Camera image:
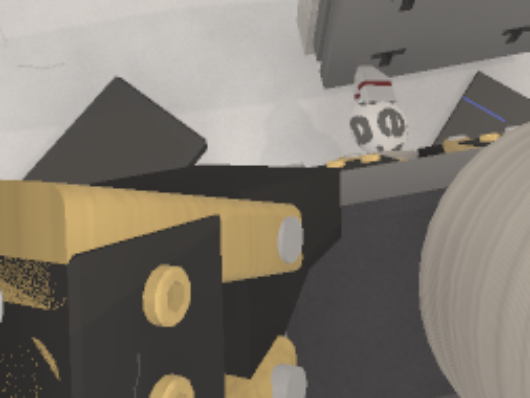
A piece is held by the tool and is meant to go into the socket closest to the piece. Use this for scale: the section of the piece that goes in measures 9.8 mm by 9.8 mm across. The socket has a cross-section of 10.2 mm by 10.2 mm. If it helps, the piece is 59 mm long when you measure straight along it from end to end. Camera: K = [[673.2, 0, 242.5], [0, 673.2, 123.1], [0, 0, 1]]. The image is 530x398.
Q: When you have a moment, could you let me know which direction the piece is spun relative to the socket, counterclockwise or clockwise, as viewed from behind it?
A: Clockwise

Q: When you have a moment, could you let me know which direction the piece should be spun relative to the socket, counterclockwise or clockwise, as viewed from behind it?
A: Counterclockwise

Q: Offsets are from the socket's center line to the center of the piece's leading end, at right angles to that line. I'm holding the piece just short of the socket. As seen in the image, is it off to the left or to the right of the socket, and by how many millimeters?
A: To the left, 7.7 mm

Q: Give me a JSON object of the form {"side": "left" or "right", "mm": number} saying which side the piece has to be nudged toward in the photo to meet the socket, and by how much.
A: {"side": "right", "mm": 7.7}

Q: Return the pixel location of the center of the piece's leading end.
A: (361, 69)

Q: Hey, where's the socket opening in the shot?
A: (386, 58)

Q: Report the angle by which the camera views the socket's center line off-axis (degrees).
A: 67

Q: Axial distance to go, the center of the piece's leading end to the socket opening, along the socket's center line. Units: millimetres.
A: 1.1 mm

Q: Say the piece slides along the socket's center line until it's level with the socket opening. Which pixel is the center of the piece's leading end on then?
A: (361, 66)

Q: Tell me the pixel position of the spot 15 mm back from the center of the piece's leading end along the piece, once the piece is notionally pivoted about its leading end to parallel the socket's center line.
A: (374, 115)
